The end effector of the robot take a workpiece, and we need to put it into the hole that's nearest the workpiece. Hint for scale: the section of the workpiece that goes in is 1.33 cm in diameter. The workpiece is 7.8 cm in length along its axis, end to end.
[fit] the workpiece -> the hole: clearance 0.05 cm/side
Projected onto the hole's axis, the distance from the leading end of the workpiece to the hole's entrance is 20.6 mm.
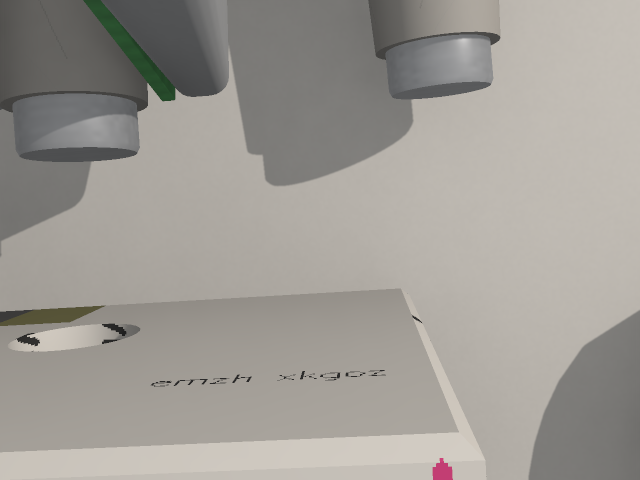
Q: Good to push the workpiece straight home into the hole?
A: No. Tilt the workpiece's rear end 3.3 degrees nearer to the camera, pivoting on its tip. Shift the workpiece 2 mm to the left. Then push it straight in.
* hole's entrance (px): x=75, y=336
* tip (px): x=79, y=155
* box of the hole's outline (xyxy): [7, 323, 140, 351]
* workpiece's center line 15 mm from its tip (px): x=70, y=23
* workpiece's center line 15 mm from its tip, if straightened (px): x=67, y=20
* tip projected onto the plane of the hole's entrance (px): x=96, y=333
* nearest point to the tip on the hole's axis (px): x=58, y=156
